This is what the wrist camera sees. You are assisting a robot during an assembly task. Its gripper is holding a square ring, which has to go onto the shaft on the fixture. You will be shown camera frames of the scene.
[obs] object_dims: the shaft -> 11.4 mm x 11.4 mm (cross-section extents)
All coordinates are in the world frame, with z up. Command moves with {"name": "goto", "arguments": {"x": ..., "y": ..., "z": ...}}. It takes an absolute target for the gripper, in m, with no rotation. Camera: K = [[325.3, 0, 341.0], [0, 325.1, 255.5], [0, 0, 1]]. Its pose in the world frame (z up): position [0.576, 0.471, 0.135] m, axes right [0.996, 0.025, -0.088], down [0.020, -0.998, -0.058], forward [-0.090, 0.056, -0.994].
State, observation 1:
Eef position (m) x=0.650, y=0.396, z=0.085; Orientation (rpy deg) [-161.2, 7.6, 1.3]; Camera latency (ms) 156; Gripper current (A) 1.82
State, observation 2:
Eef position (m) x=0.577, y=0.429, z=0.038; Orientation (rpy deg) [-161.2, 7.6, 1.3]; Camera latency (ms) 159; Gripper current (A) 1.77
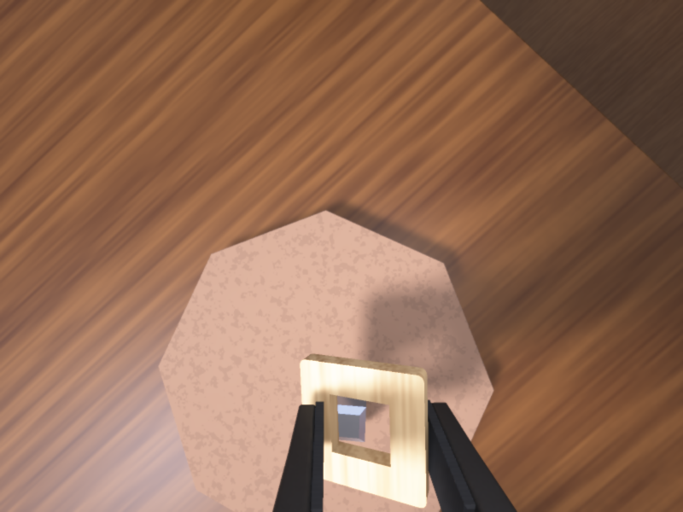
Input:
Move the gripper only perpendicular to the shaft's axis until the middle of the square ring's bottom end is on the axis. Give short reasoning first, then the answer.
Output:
Now at x=0.577, y=0.429, z=0.038
Move by x=-0.006, y=-0.008, z=0.000
x: 0.577 - 0.006 = 0.571
y: 0.429 - 0.008 = 0.421
z: 0.038 + 0.000 = 0.038
=> {"name": "goto", "arguments": {"x": 0.571, "y": 0.421, "z": 0.038}}
